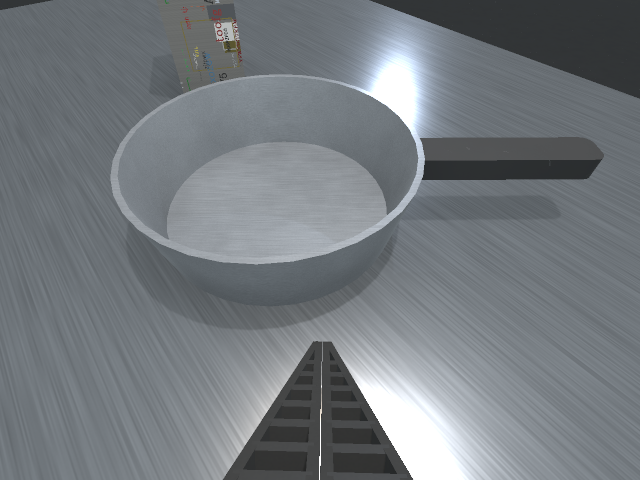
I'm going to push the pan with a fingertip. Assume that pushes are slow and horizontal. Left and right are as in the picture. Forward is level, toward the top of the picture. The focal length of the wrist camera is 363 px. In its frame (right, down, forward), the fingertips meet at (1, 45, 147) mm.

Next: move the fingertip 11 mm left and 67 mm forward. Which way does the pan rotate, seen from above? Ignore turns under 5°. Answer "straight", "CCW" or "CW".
straight

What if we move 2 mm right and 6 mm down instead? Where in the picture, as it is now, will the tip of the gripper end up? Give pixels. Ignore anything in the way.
(326, 356)
